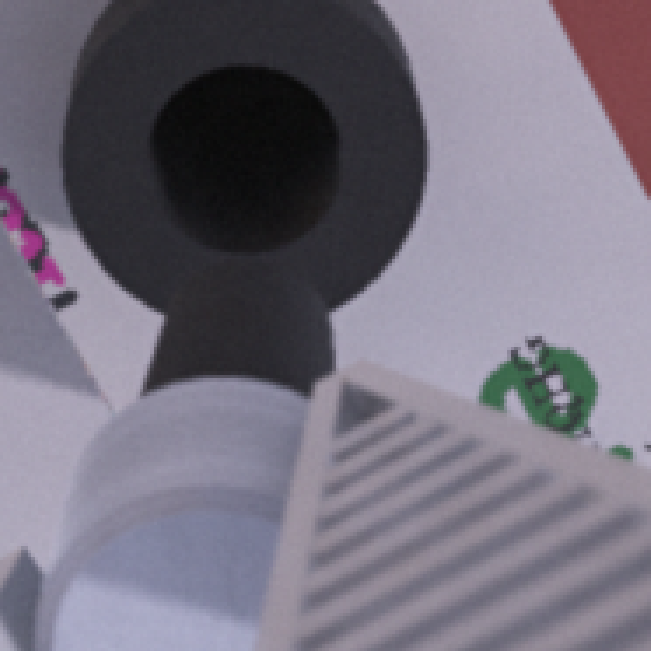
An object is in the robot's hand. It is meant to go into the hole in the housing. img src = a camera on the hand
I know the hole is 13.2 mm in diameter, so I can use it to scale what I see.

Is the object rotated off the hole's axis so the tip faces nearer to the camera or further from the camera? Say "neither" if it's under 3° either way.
neither
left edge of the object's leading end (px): (161, 339)
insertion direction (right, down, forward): [-0.01, -0.34, 0.94]
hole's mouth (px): (245, 160)
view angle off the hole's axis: 16°
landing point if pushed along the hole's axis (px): (245, 243)
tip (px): (247, 338)
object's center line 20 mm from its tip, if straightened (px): (250, 460)
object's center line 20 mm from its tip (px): (232, 474)
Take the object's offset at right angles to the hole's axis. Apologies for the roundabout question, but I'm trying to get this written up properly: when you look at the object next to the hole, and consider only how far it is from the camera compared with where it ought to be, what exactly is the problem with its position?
It's too far from the camera
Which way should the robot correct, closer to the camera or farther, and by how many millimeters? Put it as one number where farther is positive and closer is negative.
-5.8 mm
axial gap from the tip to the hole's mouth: 19.5 mm
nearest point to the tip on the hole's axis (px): (247, 247)
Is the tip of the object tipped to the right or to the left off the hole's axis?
right
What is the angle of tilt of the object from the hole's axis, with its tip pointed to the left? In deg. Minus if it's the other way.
-3
